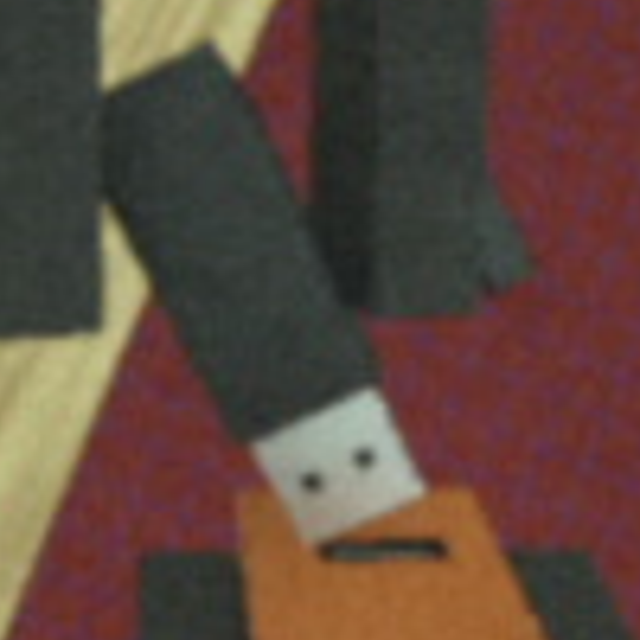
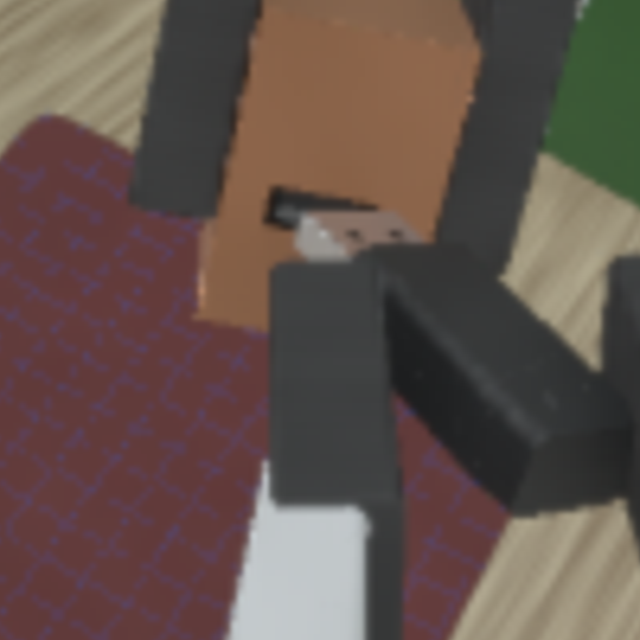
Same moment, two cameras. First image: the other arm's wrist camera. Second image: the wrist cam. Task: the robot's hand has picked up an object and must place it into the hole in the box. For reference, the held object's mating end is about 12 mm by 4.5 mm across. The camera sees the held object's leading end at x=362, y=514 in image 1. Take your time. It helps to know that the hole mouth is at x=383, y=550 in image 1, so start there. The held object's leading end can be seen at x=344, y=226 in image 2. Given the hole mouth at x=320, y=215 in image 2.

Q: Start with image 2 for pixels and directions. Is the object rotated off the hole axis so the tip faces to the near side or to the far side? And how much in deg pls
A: near side, 12°

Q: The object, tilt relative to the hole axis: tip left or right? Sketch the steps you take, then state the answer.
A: Tip at x=344, y=226
30 mm back along its center line: x=492, y=379
If it were straight, that would be at x=361, y=359
The difference has a component of 131.1 px right
At about 10.54 px/mm, that's 131.1 / 10.54 = 12.4 mm
Its rear end leans asin(12.4 / 30) = 24° that way, so its tip points left
=> left

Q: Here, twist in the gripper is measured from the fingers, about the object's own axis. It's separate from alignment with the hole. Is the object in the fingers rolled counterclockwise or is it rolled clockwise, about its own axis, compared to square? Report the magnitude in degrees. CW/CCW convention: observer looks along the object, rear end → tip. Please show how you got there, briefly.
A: Across its tip, its midline runs from x=339, y=244 to x=349, y=208
Square in the fingers, that would run from x=344, y=243 to x=344, y=209
So it's rolled about 17° clockwise
=> clockwise, 17°
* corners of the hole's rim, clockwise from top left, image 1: x=314, y=539, x=444, y=538, x=453, y=560, x=319, y=562
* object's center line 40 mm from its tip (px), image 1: x=166, y=125
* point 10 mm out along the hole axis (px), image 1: x=388, y=451
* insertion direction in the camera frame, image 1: [0.00, 0.92, 0.39]
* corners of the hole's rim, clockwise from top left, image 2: x=270, y=184, x=380, y=205, x=370, y=246, x=261, y=225
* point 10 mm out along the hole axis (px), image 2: x=324, y=253
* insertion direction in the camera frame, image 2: [-0.04, -0.43, 0.90]
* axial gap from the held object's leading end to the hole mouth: 4.1 mm
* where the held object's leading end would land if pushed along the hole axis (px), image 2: x=342, y=211
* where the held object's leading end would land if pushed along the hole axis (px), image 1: x=360, y=554

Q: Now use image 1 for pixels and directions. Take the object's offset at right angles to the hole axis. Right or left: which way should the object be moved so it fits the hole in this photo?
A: right
